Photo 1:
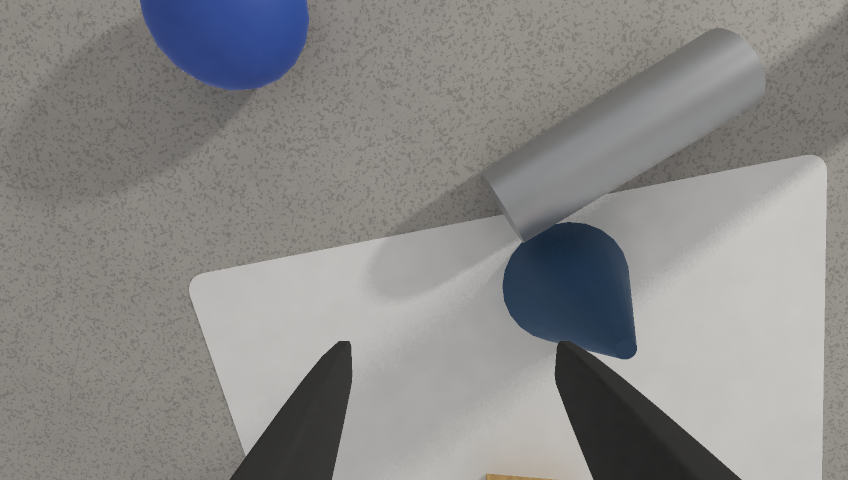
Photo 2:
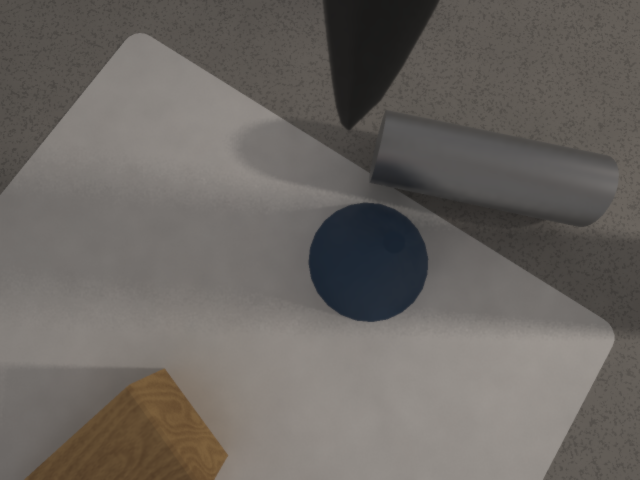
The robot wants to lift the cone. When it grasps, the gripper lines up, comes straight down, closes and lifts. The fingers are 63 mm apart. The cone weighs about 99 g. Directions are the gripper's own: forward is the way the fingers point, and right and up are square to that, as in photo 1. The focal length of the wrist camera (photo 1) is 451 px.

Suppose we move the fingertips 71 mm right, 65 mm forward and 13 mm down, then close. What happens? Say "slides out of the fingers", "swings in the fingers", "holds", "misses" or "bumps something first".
holds

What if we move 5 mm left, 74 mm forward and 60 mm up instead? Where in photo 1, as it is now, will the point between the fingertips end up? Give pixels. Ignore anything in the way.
(433, 151)
